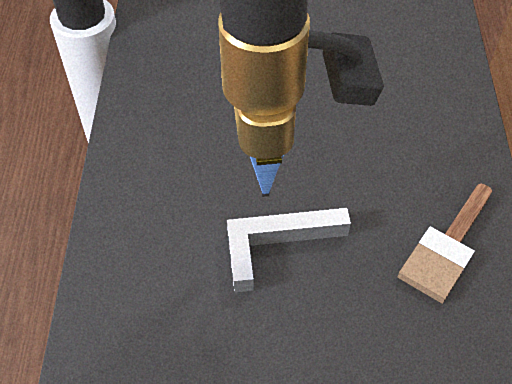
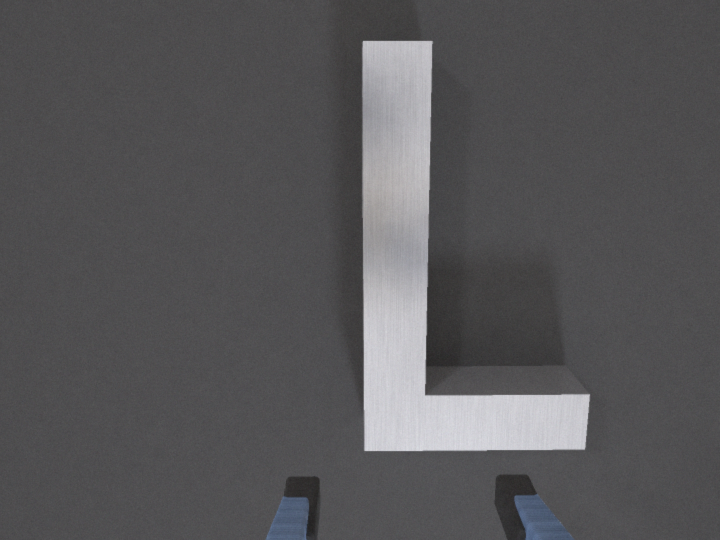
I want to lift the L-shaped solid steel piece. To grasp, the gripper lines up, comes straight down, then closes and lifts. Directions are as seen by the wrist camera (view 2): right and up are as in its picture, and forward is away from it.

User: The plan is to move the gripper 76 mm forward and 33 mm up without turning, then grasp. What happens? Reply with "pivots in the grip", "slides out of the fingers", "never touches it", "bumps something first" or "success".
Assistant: never touches it

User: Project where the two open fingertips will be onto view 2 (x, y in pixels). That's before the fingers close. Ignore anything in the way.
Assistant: (336, 309) and (447, 308)
